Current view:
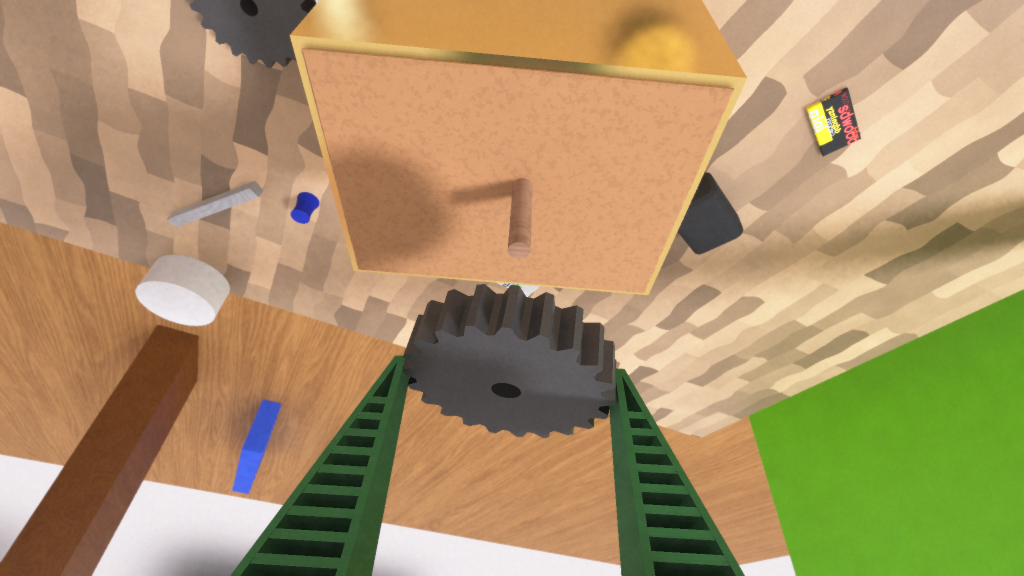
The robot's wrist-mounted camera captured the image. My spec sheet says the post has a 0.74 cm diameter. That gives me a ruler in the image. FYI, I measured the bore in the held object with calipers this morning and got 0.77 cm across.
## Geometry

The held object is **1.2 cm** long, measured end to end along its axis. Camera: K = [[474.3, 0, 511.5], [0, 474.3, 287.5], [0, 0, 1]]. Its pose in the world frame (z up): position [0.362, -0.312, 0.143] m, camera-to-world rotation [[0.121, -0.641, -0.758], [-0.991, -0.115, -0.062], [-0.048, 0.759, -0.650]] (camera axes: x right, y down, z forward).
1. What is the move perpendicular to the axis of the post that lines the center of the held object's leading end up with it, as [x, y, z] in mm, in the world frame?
[0.0, -0.1, 0.0]
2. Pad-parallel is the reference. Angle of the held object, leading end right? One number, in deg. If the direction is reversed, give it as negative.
6
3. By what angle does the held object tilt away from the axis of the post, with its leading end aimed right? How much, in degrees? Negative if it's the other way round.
6
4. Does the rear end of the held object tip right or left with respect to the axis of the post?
left
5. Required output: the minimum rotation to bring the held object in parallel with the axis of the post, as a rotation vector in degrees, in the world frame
[6, 1, 0]
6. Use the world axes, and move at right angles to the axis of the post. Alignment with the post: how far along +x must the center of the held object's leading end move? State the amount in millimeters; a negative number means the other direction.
0
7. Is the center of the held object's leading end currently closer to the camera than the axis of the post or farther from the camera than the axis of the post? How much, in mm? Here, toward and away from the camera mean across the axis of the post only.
0 mm
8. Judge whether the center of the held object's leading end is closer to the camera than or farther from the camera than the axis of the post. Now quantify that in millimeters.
0 mm
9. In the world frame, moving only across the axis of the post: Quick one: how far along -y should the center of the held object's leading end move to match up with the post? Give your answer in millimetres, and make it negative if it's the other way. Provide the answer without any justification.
0
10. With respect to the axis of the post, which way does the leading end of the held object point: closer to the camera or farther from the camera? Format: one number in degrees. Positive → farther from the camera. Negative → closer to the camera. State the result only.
0
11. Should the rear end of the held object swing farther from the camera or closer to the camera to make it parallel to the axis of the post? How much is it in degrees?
0 degrees
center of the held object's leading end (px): [513, 351]
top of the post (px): [519, 250]
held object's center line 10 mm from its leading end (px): [507, 383]
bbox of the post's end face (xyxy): [507, 242, 530, 258]
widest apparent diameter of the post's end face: 23 px
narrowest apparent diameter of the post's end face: 16 px
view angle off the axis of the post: 45 degrees
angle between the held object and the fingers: 7 degrees
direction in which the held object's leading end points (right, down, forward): [0.16, -0.75, 0.64]
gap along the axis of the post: 38 mm
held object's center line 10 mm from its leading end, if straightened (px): [511, 384]
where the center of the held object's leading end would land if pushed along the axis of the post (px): [518, 250]
